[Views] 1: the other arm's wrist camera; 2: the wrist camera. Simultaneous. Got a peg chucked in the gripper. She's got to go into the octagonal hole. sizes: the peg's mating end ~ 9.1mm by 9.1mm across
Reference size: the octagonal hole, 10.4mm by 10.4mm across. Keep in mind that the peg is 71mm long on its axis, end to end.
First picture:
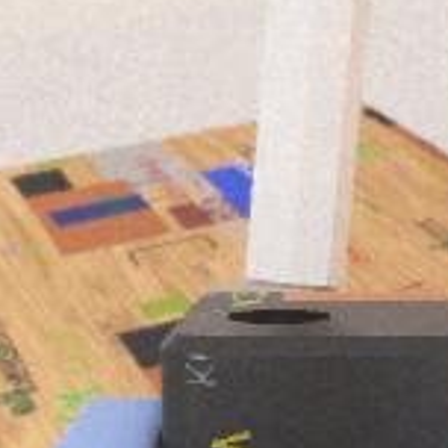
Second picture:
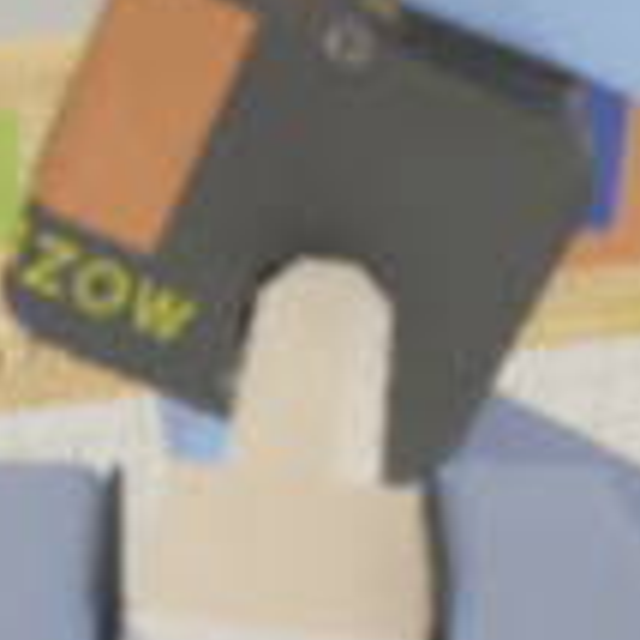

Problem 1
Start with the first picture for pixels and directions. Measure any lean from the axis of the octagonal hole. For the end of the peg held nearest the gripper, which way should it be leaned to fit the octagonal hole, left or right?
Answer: left
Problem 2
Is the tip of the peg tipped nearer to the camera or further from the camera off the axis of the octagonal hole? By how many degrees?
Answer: 4.3° nearer
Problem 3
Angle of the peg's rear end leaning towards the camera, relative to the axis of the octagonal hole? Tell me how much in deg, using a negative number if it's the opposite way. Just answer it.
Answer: -4.3
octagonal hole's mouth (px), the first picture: [278, 316]
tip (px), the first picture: [293, 287]
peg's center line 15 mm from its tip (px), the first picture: [307, 132]
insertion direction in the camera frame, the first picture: [0.00, 0.97, 0.24]
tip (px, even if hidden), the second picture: [322, 322]
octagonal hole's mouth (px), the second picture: [314, 324]
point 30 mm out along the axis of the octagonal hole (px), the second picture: [307, 519]
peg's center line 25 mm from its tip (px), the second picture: [306, 439]
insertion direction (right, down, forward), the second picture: [0.03, -0.49, 0.87]
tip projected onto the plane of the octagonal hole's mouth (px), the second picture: [323, 306]
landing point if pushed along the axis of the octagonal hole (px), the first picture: [293, 316]
